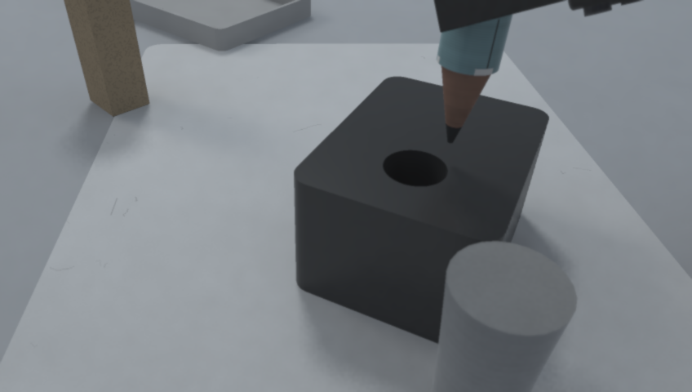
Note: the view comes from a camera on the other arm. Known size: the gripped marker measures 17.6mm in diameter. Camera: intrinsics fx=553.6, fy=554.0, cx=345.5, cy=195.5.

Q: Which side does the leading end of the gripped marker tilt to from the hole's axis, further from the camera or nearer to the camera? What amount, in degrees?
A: 3 degrees nearer
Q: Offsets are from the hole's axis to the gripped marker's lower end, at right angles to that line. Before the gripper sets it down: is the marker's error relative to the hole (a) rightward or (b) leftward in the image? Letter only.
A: a
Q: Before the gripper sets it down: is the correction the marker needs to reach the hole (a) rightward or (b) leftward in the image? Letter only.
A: b
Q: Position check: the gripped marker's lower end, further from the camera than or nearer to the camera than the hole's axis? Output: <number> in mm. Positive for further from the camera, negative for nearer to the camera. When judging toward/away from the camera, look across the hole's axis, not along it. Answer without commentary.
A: 6.9
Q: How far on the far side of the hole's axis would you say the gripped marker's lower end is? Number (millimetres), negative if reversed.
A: 6.9
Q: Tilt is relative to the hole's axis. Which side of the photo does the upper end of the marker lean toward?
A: The right.
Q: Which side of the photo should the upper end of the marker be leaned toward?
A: The left.
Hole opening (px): (415, 167)
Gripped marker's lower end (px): (450, 141)
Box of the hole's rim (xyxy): [382, 150, 447, 186]
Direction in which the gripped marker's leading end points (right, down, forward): [-0.08, 0.82, 0.57]
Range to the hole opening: 17.1 cm
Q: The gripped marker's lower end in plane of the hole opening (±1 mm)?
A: No
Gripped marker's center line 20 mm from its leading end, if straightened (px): (461, 81)
